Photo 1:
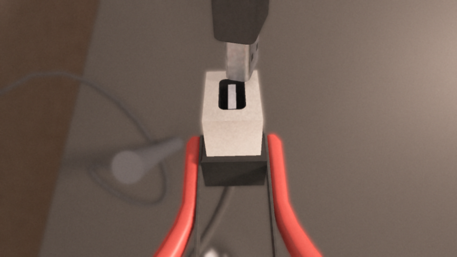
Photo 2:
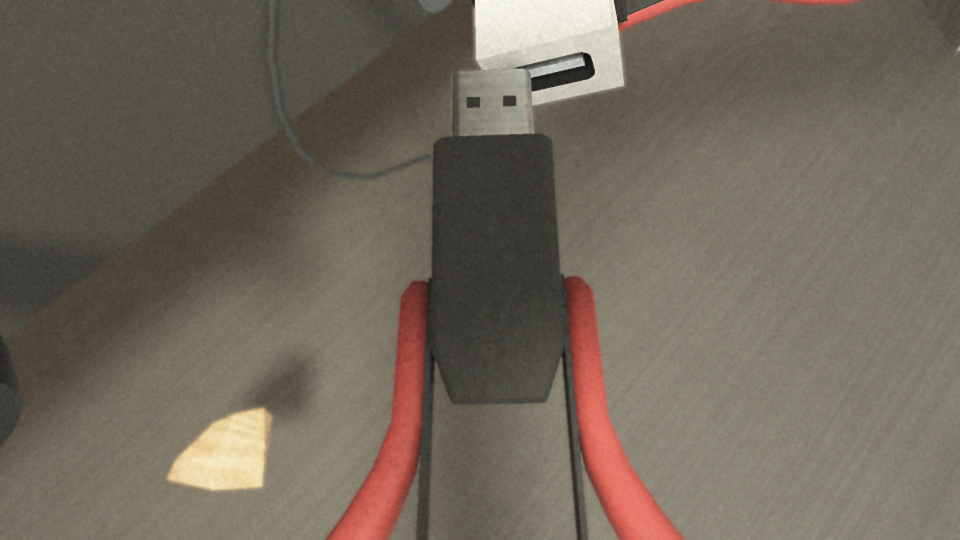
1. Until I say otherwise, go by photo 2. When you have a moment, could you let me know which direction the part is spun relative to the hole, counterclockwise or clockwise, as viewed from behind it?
Clockwise

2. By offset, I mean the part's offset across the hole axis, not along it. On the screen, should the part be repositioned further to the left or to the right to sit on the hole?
It should be repositioned further to the right.

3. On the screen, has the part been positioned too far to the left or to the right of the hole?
It has been positioned too far to the left.
